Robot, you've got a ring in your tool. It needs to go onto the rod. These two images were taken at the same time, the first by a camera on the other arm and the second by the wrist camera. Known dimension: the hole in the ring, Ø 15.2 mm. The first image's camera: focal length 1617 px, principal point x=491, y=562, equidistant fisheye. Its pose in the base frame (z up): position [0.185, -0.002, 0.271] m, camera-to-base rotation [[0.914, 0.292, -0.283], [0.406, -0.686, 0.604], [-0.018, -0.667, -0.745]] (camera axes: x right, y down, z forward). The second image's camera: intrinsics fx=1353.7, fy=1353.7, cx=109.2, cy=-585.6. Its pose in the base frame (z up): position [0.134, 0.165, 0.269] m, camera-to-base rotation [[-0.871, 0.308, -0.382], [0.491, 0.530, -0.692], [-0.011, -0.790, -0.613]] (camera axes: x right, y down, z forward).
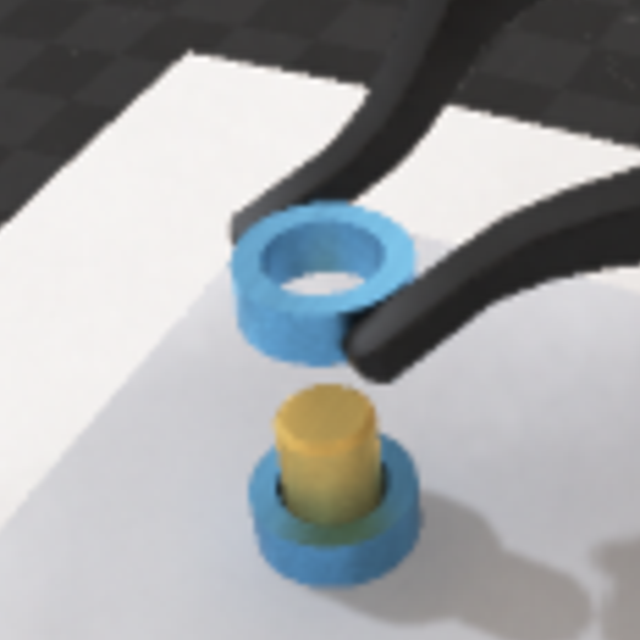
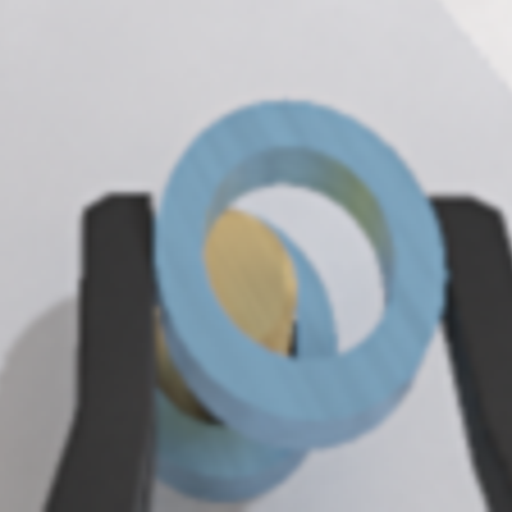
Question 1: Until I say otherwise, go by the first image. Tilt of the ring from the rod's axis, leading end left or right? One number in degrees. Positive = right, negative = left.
-2

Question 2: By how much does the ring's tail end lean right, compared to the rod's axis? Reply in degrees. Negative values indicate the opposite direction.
+2

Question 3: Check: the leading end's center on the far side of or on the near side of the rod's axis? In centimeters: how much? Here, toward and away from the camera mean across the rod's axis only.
Far side, 0.63 cm

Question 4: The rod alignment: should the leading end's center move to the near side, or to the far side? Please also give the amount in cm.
Near side, 0.63 cm
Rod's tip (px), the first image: x=324, y=413
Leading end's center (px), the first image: x=326, y=309
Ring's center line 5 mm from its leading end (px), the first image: x=323, y=277
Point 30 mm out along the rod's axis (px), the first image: x=301, y=221
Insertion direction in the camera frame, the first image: [0.02, 0.67, 0.75]
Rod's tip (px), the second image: x=224, y=279
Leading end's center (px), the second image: x=291, y=283
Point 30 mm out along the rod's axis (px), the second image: x=240, y=125
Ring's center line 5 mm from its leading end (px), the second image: x=295, y=261
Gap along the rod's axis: 1.17 cm
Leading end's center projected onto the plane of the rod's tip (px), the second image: x=281, y=336
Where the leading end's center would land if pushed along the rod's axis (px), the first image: x=333, y=378

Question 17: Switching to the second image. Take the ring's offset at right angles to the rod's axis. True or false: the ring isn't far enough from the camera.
True

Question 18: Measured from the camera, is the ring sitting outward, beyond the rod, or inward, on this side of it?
Inward
